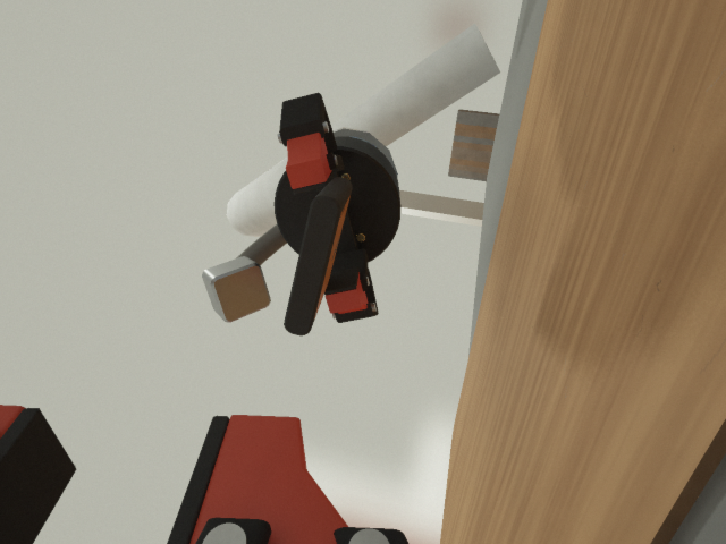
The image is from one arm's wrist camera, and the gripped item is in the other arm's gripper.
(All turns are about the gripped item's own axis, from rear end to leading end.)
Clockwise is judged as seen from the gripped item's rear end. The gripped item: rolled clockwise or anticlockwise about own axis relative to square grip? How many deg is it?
28° anticlockwise
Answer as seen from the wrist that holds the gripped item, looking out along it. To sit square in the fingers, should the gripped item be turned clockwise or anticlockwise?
clockwise
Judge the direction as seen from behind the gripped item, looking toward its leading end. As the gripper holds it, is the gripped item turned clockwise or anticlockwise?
anticlockwise
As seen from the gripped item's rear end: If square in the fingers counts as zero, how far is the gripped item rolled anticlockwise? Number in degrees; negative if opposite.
28
